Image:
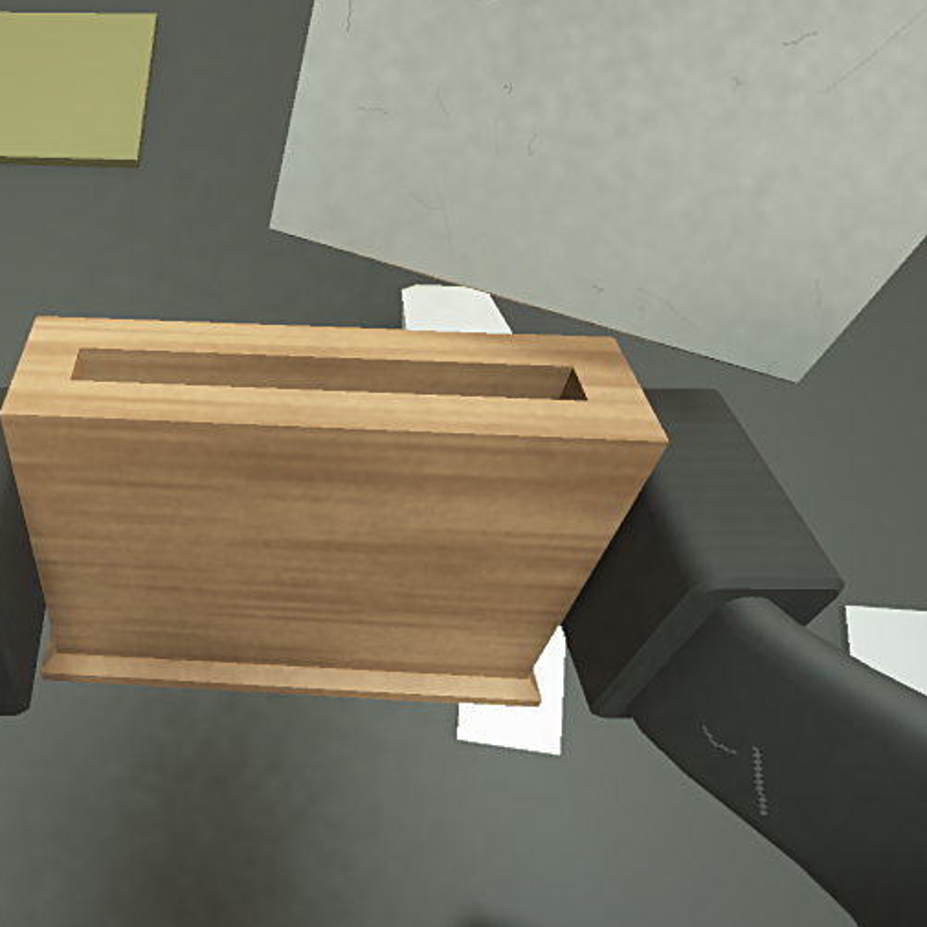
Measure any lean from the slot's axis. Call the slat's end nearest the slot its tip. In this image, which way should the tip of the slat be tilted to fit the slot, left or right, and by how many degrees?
Right, 7 degrees
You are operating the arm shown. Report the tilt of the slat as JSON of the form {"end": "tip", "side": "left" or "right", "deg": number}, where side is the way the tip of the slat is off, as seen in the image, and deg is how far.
{"end": "tip", "side": "left", "deg": 7}
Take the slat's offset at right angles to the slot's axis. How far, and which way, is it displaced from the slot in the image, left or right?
12 mm right
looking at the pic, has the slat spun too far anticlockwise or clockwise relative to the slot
clockwise
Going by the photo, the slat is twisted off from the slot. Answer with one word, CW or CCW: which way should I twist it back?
CCW
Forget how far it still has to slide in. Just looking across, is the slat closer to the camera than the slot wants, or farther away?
farther away
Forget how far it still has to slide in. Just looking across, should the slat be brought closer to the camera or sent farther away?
closer
